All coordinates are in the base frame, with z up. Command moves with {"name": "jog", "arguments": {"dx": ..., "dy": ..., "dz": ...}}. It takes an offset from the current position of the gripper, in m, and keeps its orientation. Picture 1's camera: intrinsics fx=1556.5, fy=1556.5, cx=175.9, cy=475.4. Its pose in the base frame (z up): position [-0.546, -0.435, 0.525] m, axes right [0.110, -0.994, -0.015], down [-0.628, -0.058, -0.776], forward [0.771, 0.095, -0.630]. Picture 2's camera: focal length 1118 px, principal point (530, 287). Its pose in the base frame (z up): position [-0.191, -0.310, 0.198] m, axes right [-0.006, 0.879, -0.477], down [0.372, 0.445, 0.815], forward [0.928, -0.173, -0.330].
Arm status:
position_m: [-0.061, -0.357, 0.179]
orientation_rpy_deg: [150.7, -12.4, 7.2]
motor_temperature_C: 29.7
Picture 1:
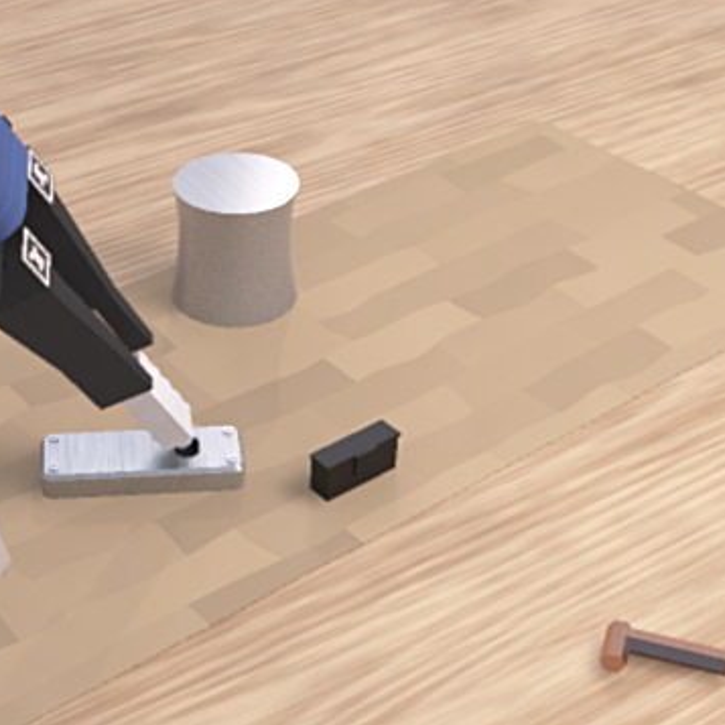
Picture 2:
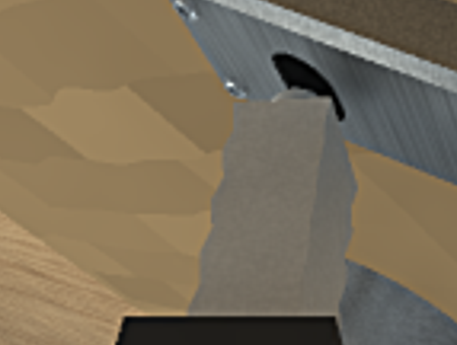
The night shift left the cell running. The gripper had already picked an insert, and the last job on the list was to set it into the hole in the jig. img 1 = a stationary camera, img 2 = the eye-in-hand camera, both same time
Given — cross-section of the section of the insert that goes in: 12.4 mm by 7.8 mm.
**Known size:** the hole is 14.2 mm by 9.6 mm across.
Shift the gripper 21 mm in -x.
{"name": "jog", "arguments": {"dx": -0.021, "dy": 0.000, "dz": 0.000}}
